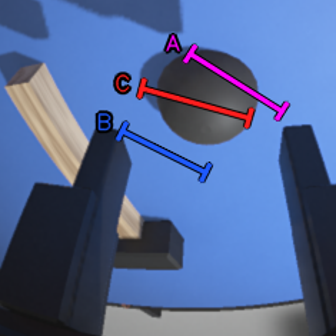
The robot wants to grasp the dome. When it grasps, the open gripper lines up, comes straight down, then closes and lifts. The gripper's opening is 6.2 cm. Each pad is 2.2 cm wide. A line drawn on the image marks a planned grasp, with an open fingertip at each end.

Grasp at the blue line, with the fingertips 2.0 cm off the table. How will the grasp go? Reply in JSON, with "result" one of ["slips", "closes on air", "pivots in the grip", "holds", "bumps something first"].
{"result": "closes on air"}
